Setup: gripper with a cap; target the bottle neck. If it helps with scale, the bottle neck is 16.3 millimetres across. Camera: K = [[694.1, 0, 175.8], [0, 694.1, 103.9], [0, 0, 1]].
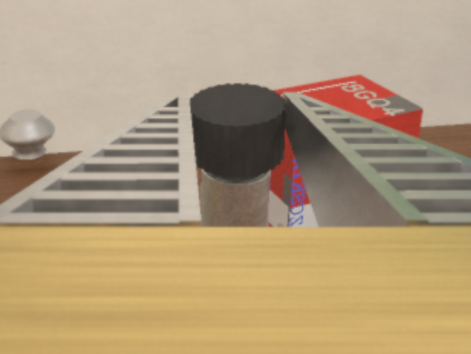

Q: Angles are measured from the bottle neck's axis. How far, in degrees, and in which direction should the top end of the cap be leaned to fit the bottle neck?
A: 2° to the right
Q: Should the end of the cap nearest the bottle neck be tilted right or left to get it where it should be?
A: left
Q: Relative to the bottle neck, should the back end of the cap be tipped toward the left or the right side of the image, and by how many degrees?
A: Toward the right side, 2 degrees
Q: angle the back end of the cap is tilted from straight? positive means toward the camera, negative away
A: +3°
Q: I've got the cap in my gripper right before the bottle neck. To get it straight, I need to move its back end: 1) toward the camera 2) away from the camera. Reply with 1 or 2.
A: 2
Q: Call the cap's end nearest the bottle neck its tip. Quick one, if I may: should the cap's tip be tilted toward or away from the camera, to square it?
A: Toward
